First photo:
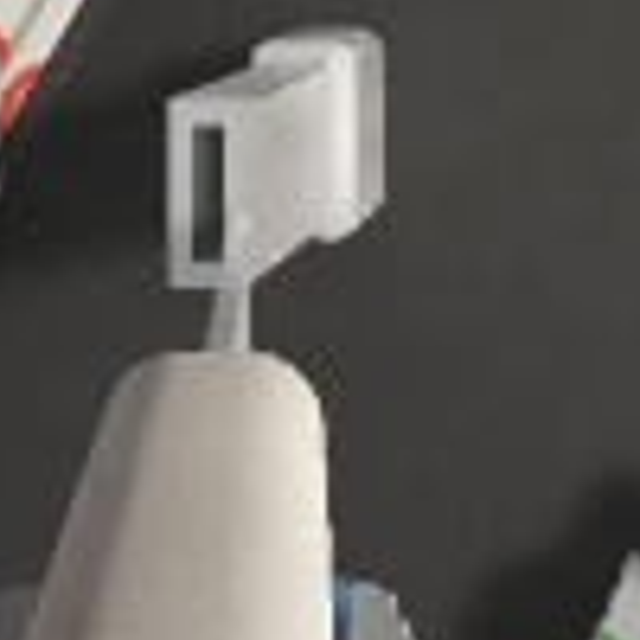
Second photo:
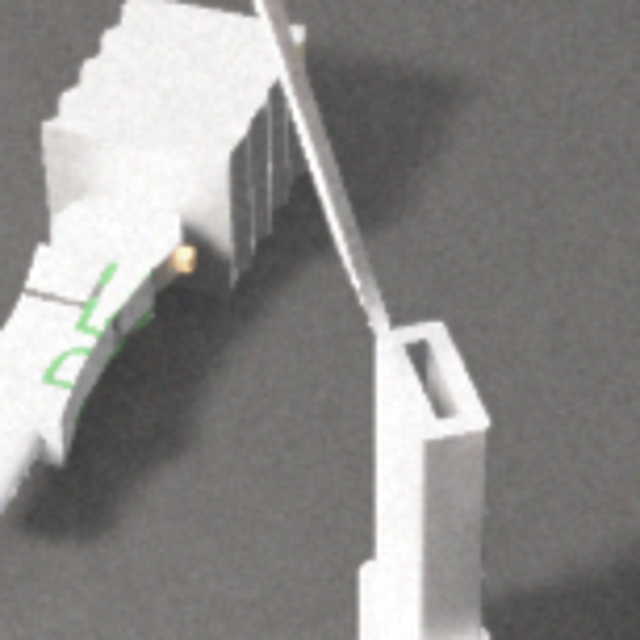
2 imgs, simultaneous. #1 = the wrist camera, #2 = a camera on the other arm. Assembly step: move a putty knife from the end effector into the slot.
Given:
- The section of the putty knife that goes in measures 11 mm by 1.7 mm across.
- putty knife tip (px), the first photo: [241, 275]
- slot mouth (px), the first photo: [207, 193]
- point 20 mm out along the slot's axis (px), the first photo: [137, 232]
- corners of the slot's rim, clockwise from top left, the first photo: [193, 123], [222, 124], [222, 263], [192, 262]
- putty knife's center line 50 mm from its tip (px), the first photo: [220, 430]
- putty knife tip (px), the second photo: [380, 335]
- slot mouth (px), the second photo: [431, 379]
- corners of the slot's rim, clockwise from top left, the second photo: [401, 343], [427, 338], [462, 416], [436, 421]
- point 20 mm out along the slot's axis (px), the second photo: [433, 229]
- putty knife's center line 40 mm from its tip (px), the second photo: [284, 49]
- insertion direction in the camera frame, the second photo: [0.07, 0.75, 0.66]
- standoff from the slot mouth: 0.10 cm
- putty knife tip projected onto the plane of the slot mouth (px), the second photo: [380, 341]
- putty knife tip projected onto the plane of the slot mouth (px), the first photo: [244, 273]
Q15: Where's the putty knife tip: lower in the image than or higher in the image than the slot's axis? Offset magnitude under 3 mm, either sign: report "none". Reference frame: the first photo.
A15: lower
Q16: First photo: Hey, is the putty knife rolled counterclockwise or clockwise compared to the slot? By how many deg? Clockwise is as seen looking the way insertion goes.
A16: 0°
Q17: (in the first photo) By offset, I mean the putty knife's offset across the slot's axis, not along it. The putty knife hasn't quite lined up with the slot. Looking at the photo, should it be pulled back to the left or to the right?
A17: It should be pulled back to the left.
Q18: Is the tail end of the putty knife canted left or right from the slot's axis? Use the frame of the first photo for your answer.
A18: right
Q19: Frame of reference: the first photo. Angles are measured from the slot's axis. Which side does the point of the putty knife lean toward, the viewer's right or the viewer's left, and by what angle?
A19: The viewer's left, 14°
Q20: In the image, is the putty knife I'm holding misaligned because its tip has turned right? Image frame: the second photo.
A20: Yes
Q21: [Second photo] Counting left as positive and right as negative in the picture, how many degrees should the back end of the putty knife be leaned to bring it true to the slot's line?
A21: -13°
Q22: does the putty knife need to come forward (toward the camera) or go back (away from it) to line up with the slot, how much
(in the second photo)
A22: forward, 5.5 mm
